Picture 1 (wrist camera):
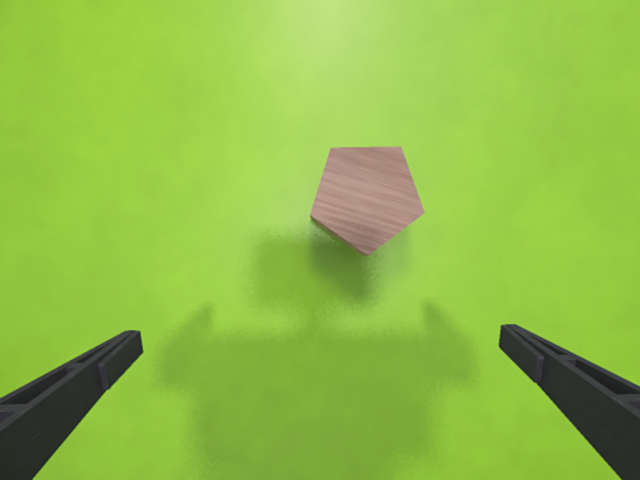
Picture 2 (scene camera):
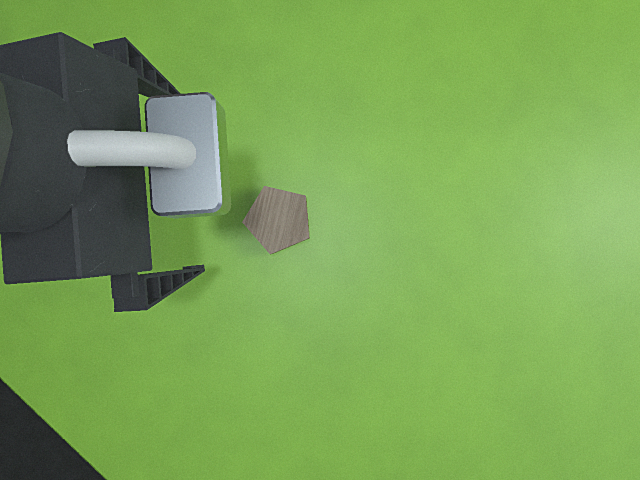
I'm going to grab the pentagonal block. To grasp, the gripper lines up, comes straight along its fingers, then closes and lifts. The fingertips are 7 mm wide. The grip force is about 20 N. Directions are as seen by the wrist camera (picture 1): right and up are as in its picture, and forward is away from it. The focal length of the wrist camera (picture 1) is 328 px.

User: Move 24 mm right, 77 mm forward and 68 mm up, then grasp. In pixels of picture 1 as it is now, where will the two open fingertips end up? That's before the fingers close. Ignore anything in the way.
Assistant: (268, 166) and (465, 163)

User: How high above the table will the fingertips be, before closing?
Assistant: 7 mm

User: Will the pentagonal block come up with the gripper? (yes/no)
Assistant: yes

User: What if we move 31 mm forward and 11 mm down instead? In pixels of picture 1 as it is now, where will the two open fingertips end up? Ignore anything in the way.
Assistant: (186, 345) and (454, 341)

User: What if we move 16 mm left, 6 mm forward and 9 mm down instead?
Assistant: (100, 364) and (434, 359)
